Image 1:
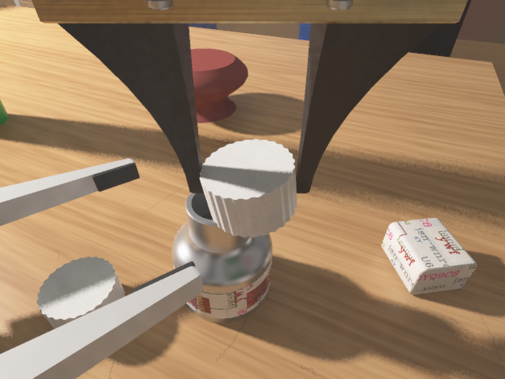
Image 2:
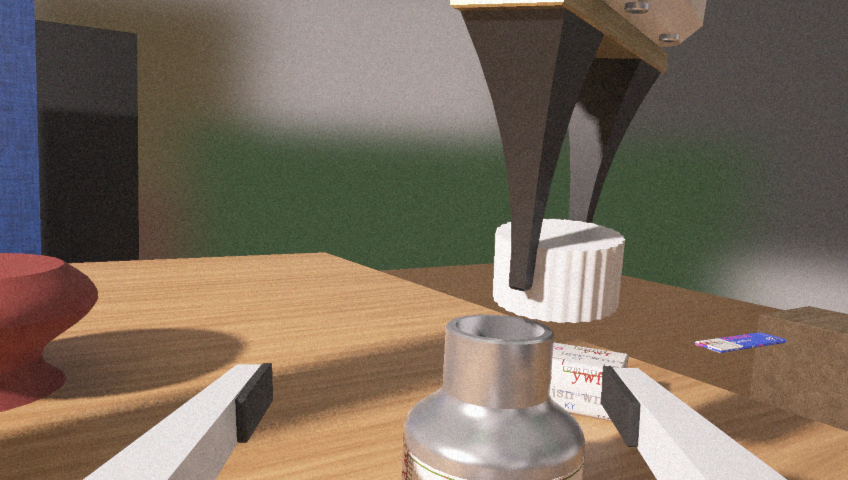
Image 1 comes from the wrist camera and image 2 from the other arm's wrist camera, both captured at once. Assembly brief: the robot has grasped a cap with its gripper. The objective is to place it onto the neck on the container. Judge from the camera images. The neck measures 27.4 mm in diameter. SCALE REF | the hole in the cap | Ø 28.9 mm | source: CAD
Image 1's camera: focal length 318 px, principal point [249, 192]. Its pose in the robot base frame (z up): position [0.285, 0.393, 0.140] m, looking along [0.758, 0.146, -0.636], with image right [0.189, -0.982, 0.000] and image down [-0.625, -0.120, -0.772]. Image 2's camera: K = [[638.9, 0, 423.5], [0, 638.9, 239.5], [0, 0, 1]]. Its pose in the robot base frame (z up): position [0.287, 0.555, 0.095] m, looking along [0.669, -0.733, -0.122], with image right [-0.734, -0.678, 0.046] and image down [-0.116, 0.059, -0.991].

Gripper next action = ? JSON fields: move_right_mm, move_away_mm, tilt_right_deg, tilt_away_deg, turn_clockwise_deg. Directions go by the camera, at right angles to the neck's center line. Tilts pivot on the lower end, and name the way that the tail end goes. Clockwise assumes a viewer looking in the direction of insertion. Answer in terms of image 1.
{"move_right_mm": -13.5, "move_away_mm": 9.8, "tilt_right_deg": 8, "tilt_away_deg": 2, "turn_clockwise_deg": 0}
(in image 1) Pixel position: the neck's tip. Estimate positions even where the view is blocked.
[218, 200]
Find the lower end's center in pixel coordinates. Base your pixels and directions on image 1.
[253, 203]
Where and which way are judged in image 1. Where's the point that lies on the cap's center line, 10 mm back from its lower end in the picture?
[249, 183]
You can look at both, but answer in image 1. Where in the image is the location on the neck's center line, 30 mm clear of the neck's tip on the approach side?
[213, 136]
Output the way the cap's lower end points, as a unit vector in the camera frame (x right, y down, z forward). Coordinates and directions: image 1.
[0.14, 0.73, 0.67]
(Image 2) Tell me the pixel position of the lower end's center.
[554, 298]
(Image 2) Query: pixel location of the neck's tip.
[499, 327]
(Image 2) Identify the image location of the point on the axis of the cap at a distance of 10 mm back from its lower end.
[557, 262]
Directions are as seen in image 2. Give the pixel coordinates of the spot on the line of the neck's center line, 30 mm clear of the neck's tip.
[506, 209]
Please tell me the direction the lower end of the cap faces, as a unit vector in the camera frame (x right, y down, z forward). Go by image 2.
[-0.01, 0.96, 0.26]
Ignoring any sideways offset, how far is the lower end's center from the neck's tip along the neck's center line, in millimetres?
6.4 mm
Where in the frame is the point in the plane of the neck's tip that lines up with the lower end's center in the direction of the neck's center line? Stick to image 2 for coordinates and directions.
[552, 322]
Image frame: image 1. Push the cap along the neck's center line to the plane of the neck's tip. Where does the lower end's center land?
[253, 216]
